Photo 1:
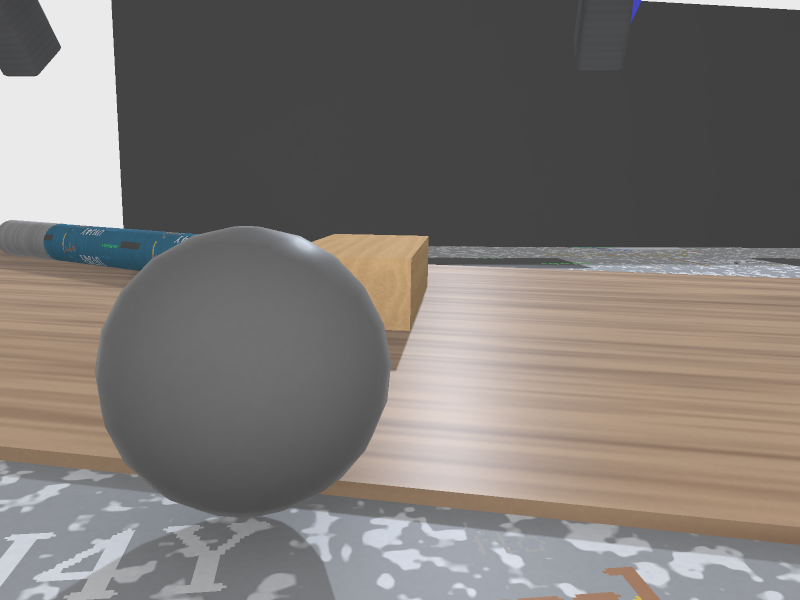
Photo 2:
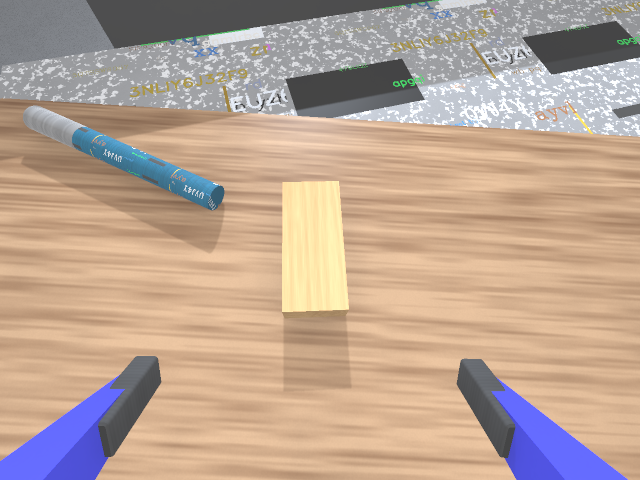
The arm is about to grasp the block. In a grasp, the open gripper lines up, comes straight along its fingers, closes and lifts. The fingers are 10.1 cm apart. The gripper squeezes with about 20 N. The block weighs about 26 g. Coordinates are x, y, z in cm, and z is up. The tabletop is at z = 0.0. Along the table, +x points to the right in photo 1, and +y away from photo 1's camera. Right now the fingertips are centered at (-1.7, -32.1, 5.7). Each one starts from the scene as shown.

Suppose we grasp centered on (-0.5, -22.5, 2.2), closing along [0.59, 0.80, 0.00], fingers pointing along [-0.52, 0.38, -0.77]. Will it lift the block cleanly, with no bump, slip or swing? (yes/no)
no

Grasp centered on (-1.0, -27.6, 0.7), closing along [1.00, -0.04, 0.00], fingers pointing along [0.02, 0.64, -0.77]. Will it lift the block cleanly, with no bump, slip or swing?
Yes

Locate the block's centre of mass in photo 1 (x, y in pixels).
(365, 273)

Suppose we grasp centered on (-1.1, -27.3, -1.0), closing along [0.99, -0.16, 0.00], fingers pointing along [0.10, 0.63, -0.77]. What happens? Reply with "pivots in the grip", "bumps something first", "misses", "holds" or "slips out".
bumps something first

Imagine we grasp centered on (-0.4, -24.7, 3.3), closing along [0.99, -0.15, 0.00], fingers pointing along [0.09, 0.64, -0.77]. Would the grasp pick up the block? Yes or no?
No

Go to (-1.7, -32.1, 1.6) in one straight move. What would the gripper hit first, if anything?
Nothing
